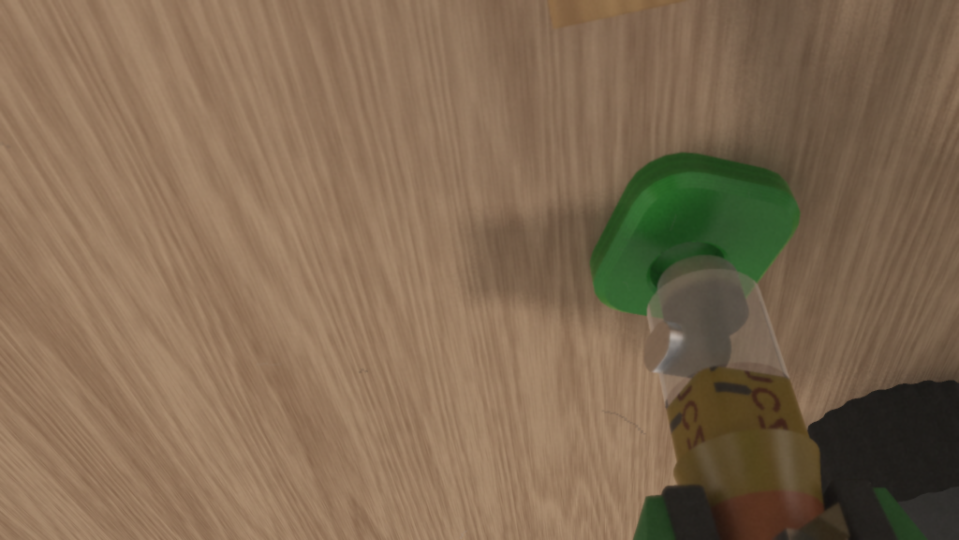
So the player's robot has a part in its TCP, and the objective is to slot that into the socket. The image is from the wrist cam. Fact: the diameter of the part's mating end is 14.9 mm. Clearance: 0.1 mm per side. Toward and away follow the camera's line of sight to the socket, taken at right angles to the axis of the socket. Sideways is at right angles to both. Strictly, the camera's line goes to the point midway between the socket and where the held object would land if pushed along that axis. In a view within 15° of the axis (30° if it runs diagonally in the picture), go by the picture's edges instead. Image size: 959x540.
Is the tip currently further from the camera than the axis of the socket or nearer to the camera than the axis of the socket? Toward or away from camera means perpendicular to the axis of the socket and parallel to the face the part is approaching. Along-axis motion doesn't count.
nearer
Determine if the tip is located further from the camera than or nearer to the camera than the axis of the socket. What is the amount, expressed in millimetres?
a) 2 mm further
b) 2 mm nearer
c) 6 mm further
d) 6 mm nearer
d
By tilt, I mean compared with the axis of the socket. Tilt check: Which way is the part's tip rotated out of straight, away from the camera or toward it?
The tip is rotated 3° toward the camera.
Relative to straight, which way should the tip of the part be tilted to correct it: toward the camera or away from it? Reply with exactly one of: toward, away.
away
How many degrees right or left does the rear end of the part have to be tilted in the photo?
2° right.
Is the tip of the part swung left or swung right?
It's swung right.
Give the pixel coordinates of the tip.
(696, 280)
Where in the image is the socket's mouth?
(688, 272)
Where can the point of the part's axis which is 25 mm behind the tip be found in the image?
(726, 392)
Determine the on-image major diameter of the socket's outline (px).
77
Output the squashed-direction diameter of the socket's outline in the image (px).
51
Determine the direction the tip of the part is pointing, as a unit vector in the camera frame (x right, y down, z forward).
[-0.02, -0.75, 0.66]
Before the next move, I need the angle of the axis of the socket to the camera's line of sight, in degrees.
48
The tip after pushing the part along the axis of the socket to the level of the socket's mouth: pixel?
(686, 250)
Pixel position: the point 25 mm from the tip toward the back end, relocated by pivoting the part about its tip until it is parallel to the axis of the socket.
(731, 387)
